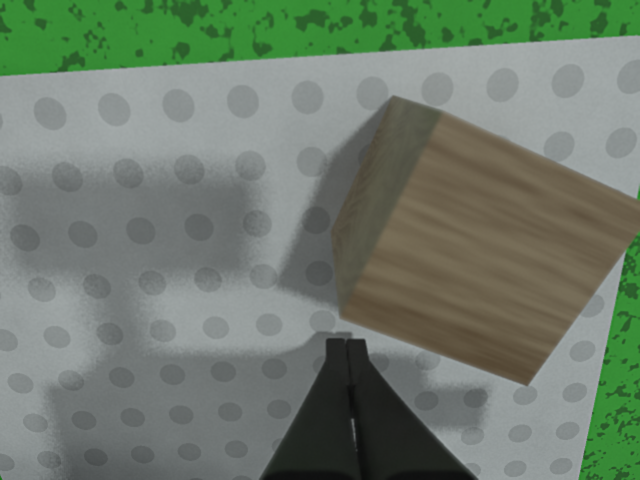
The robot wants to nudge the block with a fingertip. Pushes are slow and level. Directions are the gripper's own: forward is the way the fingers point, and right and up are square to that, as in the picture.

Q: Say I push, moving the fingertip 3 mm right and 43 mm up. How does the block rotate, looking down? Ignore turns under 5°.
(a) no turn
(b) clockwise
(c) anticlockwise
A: b
